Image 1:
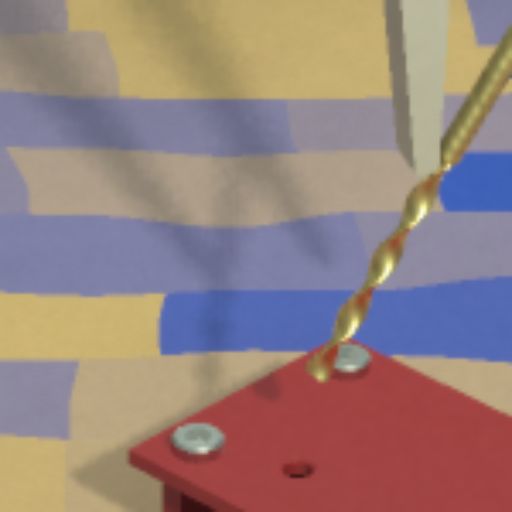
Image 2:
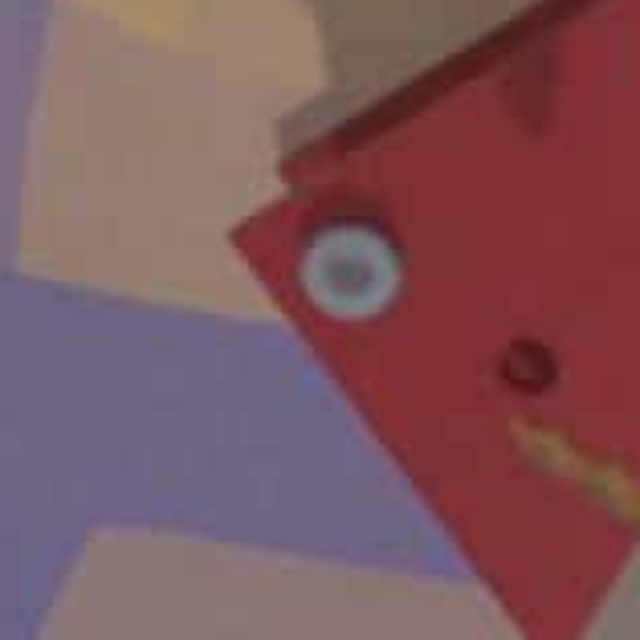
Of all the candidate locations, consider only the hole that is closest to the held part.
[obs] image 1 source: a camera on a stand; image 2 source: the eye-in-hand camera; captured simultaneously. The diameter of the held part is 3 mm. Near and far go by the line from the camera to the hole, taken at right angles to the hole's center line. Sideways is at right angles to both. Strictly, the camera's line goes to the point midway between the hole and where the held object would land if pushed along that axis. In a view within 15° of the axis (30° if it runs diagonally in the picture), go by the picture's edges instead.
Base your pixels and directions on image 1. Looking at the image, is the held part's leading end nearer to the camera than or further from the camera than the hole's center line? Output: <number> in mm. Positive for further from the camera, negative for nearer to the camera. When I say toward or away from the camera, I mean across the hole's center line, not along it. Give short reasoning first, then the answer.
Image 1: leading end at (315, 375), hole at (297, 467)
Image 2: leading end at (531, 428), hole at (526, 366)
Let g be the gap along the axis, d the offset away from image 1's camera, and s the offset to the right in image 1
s ≈ 1.5 mm
In image 1 it looks 10.5 mm out along the axis: 0.84 g + 0.55 d = 10.5
In image 2 it looks 3.2 mm out along the axis: 0.39 g - 0.92 d - 0.06 s = 3.2
Solving: g = 11.6 mm, d = 1.3 mm
Answer: 1.3

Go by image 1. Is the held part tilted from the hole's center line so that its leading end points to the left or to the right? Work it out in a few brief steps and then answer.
Leading end at (315, 375)
30 mm back along its center line: (450, 151)
If it were straight, that would be at (327, 140)
The difference has a component of 125.0 px to the right
At about 9.1 px/mm, that's 125.0 / 9.1 = 13.7 mm
Its tail end leans asin(13.7 / 30) = 27° that way, so its leading end points to the left
Answer: Left

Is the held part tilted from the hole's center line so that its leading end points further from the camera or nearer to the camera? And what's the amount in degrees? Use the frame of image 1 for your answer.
Nearer, 16 degrees

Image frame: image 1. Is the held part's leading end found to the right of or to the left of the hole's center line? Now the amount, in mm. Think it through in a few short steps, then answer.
Leading end at (315, 375), hole at (297, 467)
Gap along the axis ≈ 11.6 mm
Pushed straight in, it lands at (311, 461)
Its miss has a component of 13.4 px to the right
Scale that way ≈ 8.83 px/mm
Offset = 13.4 / 8.83 = 1.5 mm
Answer: Right, 1.5 mm
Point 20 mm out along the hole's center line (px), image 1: (304, 317)
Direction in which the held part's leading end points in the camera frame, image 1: [-0.52, 0.85, 0.10]
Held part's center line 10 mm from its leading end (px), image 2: (603, 475)
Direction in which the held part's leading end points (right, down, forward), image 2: [-0.51, -0.21, 0.84]
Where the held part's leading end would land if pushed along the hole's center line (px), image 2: (556, 353)

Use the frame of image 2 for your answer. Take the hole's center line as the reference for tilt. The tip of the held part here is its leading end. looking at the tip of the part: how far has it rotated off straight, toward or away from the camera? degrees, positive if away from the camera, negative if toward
+17°
